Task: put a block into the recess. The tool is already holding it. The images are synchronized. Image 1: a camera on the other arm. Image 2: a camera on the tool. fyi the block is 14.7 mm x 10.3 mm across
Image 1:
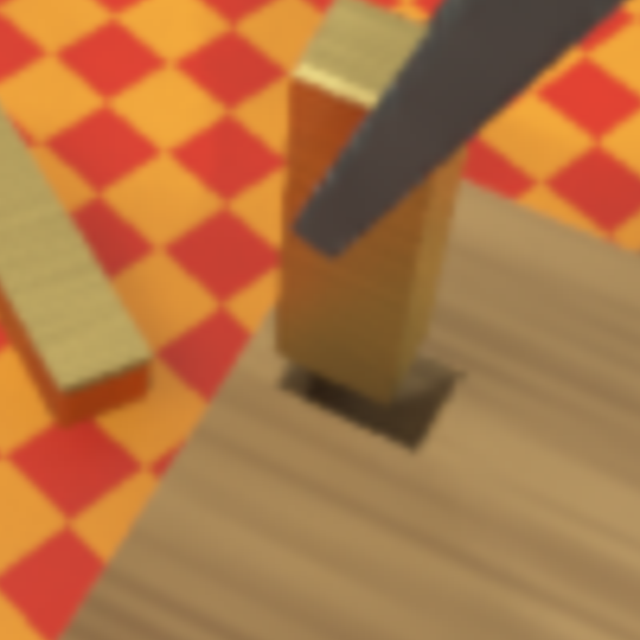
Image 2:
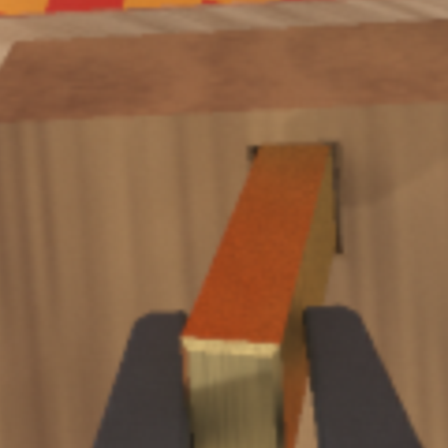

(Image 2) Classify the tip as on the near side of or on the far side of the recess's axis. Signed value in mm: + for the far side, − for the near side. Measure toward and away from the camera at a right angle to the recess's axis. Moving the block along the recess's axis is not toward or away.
-3
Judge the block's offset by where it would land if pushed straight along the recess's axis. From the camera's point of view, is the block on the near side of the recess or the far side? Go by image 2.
The near side.
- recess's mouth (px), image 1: (371,376)
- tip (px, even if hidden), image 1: (349,347)
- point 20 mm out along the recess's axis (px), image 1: (400,269)
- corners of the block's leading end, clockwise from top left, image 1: (315,295), (416,340), (385,400), (283,353)
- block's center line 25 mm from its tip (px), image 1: (365,238)
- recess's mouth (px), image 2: (297,201)
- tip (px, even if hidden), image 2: (299,189)
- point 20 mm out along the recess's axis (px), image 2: (308,262)
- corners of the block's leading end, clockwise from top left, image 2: (268,146), (325,148), (330,232), (273,229)
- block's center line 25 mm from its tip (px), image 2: (276,266)
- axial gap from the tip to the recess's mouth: 3 mm
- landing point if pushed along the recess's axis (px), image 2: (297,180)
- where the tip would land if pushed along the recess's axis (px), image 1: (345,363)
